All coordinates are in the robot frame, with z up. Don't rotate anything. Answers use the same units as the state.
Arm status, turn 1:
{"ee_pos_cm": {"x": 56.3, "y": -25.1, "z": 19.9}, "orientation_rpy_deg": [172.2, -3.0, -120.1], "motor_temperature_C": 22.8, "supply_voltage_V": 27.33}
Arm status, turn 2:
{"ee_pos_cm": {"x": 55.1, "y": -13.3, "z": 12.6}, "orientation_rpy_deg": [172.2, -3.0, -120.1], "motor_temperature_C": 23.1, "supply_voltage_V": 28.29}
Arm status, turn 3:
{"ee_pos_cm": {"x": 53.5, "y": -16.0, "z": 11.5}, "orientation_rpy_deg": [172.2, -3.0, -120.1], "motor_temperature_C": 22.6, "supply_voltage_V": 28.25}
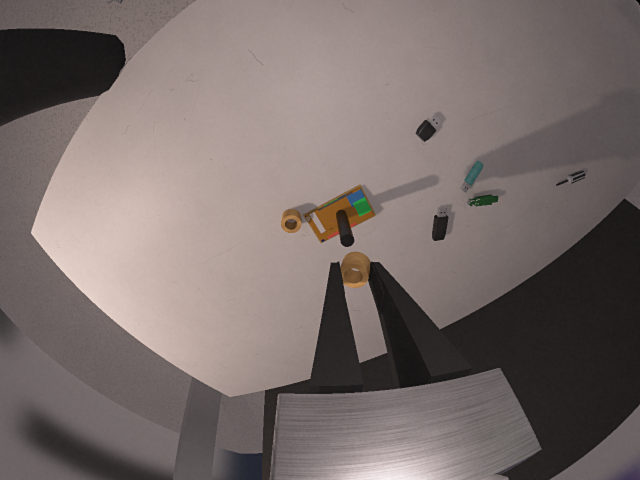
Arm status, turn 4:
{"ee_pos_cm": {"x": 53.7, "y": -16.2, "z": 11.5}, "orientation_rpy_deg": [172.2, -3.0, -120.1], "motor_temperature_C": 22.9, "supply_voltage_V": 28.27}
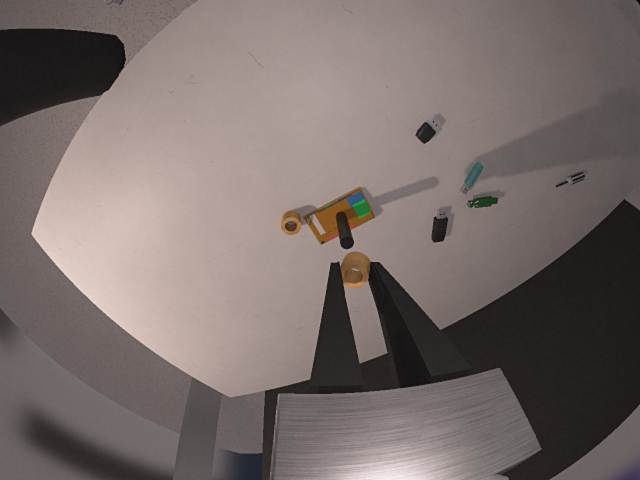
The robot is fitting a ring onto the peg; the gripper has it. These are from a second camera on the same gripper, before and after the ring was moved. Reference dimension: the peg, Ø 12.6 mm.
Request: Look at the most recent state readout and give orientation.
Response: [172.2, -3.0, -120.1]
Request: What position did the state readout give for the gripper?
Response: {"x": 53.7, "y": -16.2, "z": 11.5}
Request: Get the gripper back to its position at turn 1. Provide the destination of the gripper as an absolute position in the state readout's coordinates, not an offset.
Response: {"x": 56.3, "y": -25.1, "z": 19.9}
